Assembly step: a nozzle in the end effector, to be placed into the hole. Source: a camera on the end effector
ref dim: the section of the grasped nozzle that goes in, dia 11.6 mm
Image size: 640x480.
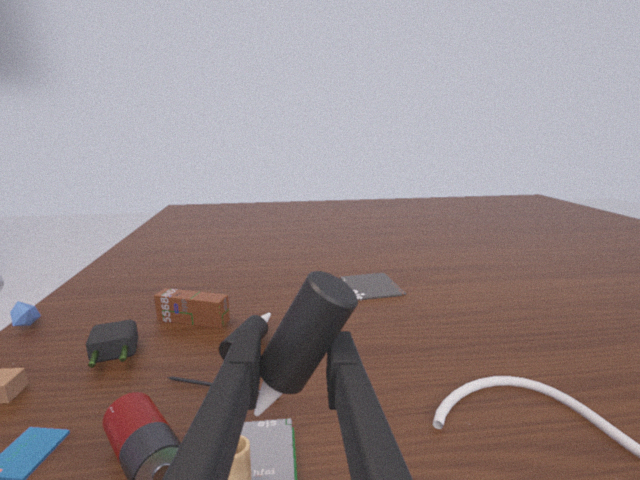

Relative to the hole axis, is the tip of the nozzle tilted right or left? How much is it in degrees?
left, 26°
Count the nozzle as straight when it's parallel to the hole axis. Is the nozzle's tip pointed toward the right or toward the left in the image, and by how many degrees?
Toward the left, 26°
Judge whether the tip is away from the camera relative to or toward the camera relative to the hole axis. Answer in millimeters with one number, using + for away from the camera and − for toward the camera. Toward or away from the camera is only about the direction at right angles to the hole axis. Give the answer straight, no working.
-6
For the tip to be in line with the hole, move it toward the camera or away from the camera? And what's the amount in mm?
away, 6 mm
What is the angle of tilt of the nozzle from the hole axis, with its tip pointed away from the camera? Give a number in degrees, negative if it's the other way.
+20
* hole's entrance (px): x=230, y=445
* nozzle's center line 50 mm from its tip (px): x=315, y=317
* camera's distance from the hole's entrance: 18.4 cm
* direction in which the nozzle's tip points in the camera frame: [-0.47, 0.82, 0.31]
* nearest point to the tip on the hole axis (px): x=228, y=409
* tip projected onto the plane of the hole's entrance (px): x=258, y=450
